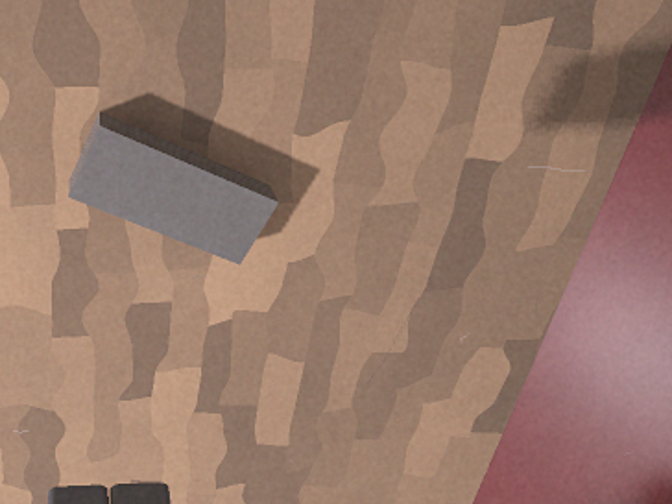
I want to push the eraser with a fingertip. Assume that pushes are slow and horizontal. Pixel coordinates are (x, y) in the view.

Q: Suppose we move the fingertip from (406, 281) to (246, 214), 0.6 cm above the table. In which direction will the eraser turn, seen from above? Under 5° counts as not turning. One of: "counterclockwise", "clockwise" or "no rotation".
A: no rotation
